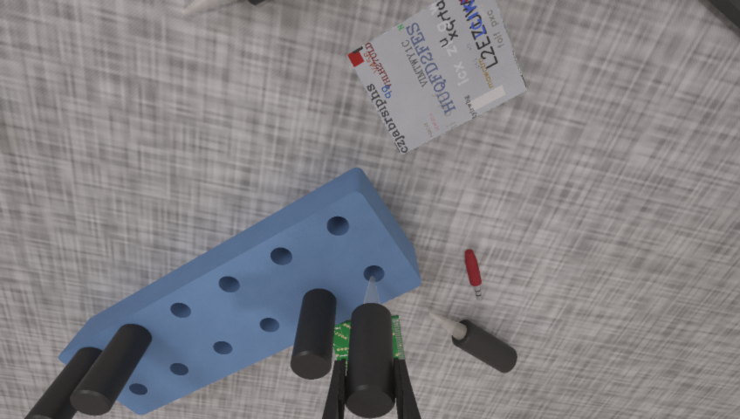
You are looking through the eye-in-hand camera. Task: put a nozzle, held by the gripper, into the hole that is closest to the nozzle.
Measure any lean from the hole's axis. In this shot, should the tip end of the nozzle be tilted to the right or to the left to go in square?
It should be tilted to the left.
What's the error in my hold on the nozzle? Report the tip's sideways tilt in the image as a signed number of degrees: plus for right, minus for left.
2°
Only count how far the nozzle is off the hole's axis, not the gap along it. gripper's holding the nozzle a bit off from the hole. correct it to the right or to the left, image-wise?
to the right
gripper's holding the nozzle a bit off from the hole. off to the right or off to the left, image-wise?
to the left
